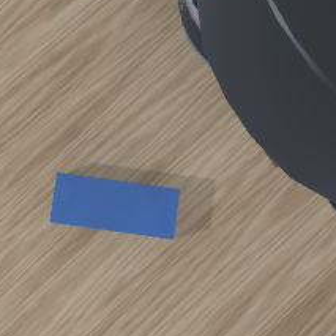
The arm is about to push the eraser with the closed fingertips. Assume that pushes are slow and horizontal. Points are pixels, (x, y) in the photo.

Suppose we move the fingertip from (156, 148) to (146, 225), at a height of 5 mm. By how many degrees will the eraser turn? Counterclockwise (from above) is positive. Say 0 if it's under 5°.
-41
